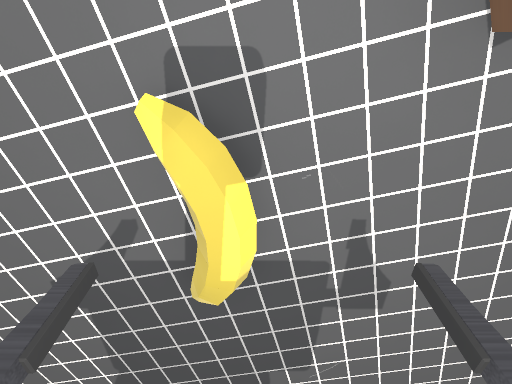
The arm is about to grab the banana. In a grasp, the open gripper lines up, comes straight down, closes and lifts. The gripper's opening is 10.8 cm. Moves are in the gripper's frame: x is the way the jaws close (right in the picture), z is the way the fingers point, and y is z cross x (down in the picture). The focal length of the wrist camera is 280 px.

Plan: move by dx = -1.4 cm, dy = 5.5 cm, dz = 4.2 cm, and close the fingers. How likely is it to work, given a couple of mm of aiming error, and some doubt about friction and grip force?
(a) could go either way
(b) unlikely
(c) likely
a

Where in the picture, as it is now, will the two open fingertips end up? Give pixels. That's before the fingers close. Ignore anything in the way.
[134, 285] and [324, 285]
